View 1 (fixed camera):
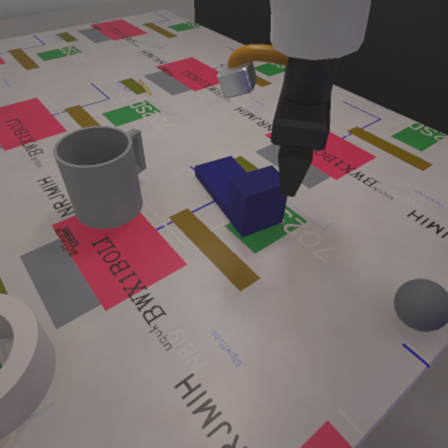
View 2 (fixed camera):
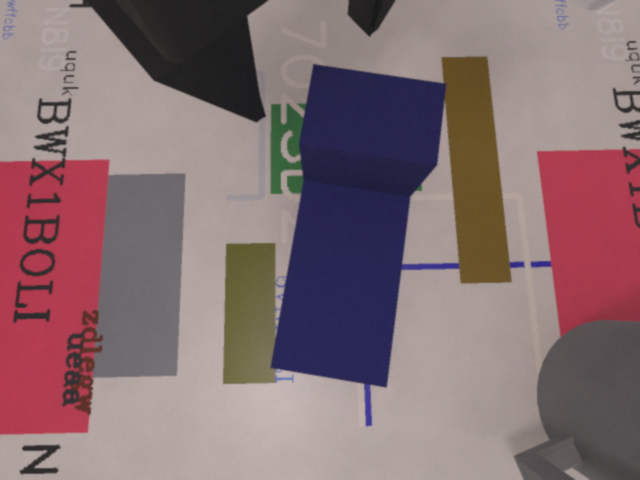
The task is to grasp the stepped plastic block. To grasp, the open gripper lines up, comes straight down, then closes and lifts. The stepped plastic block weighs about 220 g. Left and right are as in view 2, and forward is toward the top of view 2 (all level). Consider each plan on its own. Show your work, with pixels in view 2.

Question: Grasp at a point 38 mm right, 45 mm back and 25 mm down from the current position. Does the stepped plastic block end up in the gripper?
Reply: Open fingertips: (342, 220) and (432, 145)
Their height above the table: 42 mm
Way in: a finger hits the stepped plastic block at (442, 118).
Answer: No.

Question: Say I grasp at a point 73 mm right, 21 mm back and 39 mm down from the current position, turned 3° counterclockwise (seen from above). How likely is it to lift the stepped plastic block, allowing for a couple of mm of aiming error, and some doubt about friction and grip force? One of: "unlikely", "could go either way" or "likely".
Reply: Open fingertips: (409, 184) and (484, 113)
Their height above the table: 28 mm
Way in: a finger hits the stepped plastic block at (416, 147).
Answer: unlikely

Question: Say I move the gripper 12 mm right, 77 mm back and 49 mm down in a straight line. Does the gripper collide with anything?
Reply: Path of the gripper's tip: (307, 64) to (332, 255)
Height above the table: 68 mm to 18 mm
After 18 mm, a finger hits the stepped plastic block at (375, 73).
Answer: Yes

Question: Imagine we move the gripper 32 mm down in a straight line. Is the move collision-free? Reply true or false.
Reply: Path of the gripper's tip: (307, 64) to (309, 103)
Height above the table: 68 mm to 36 mm
Nothing is in the way.
Answer: true
